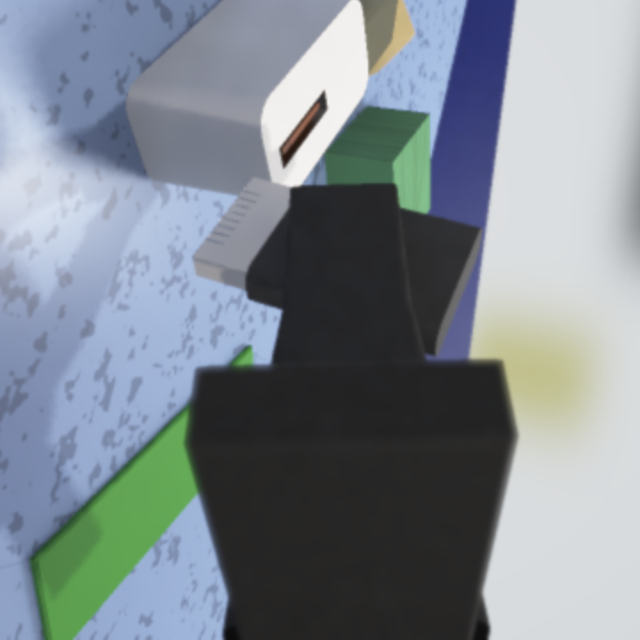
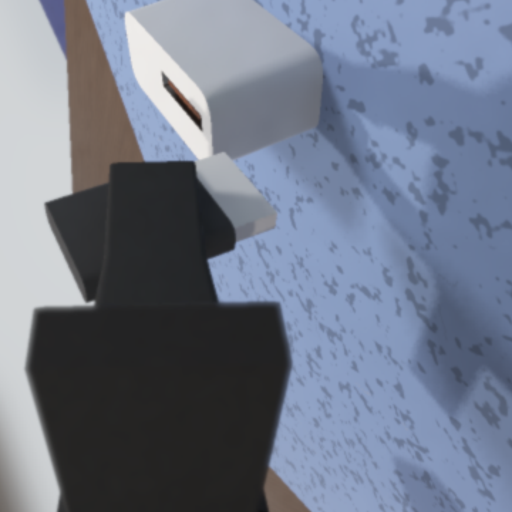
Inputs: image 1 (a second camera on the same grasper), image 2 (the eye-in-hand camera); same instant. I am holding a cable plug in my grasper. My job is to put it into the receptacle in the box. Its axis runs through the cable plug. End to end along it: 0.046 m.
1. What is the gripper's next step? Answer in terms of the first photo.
Tilt the cable plug's rear end 4° up in the image and 4° closer to the camera, pivoting on its leading end. Move the cable plug 22.2 mm up in the image and 29.5 mm farther from the camera. Then slide it straight in.
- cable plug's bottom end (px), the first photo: [225, 224]
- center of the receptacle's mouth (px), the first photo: [304, 127]
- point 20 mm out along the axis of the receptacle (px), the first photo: [388, 139]
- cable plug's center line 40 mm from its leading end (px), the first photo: [426, 279]
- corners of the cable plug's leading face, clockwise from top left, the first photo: [252, 175], [255, 195], [195, 276], [190, 256]
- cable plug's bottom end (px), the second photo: [249, 188]
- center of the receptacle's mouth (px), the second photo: [181, 100]
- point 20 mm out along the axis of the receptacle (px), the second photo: [114, 125]
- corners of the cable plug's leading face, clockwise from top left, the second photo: [224, 150], [278, 212], [275, 228], [223, 166]
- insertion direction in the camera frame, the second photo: [0.91, -0.36, 0.21]
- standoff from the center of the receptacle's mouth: 0.4 mm
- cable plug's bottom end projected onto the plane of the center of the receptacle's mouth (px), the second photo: [250, 187]
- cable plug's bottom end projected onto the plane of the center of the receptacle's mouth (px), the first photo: [223, 223]

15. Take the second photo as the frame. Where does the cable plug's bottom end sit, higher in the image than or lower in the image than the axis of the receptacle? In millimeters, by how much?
lower, 27.2 mm

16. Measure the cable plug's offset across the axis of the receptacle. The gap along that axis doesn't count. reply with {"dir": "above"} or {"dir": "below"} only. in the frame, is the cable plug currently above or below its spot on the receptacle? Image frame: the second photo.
{"dir": "below"}

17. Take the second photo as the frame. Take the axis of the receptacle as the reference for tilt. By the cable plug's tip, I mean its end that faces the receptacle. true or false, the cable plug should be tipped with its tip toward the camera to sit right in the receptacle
true
